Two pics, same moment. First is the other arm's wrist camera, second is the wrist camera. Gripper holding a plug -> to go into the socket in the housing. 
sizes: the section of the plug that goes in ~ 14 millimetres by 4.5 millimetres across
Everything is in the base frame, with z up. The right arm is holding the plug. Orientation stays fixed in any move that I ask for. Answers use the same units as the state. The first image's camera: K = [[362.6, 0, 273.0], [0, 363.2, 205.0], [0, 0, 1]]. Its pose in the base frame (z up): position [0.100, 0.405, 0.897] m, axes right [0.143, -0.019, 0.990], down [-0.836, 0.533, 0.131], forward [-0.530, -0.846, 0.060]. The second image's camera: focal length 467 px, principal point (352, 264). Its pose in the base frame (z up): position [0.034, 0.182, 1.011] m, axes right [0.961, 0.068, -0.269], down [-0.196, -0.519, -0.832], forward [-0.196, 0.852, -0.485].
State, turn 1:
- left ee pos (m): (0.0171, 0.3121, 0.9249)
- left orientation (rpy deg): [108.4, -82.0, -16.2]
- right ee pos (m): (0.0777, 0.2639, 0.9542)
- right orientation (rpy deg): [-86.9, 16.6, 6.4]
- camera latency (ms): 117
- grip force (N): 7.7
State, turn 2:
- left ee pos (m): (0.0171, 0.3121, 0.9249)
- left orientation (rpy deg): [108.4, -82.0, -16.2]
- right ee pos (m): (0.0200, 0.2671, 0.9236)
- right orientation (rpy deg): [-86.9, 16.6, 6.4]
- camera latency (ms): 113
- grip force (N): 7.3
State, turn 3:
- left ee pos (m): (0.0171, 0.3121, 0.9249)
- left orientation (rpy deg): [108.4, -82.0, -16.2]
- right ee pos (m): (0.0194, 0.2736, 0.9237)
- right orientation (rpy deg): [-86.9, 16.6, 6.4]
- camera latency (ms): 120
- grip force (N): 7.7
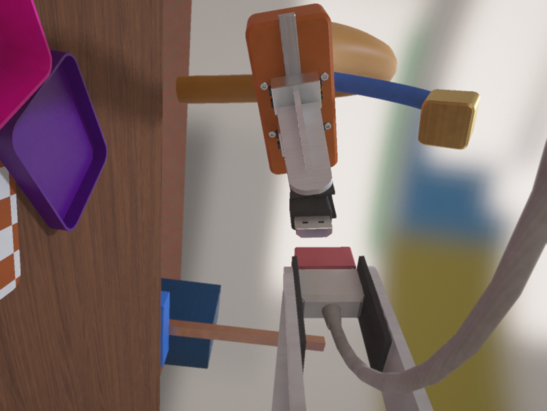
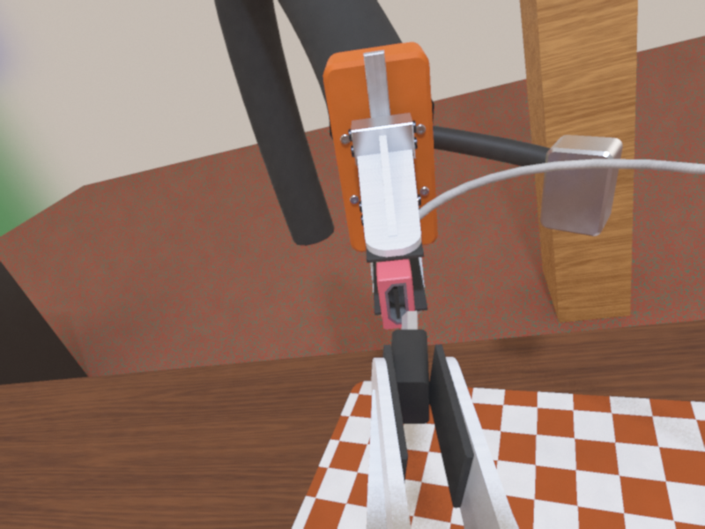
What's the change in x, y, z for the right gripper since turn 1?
(-0.0583, 0.0097, -0.0305)
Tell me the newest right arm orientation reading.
[-86.9, 16.6, 6.4]
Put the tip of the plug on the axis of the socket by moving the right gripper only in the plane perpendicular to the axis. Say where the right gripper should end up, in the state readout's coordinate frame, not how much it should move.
(0.0165, 0.2734, 0.9258)
